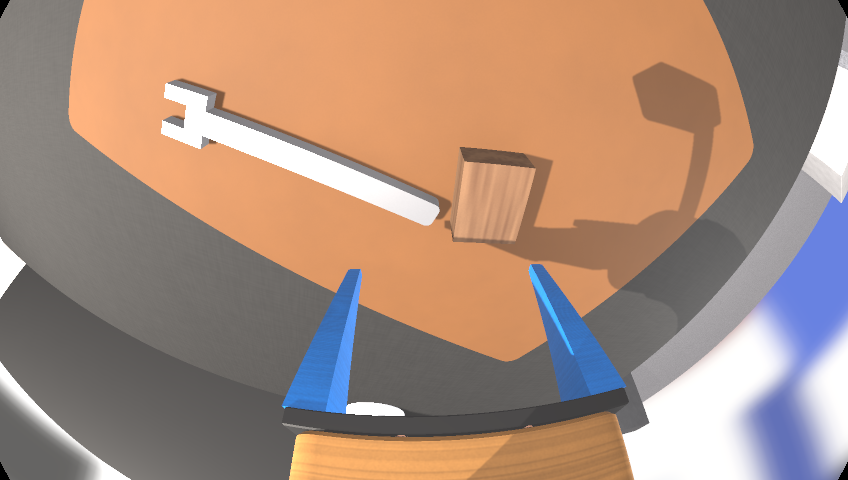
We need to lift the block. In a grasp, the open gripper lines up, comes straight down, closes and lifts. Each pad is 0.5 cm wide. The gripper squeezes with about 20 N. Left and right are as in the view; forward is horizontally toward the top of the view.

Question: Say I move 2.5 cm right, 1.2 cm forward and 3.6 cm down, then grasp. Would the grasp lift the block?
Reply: Yes
